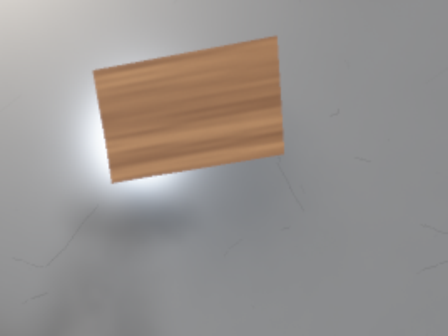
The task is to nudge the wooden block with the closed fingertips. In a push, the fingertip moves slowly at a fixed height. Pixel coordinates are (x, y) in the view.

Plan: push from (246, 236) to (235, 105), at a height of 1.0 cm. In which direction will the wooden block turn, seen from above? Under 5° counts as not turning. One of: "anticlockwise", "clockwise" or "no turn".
anticlockwise

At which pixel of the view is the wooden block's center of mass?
(182, 116)
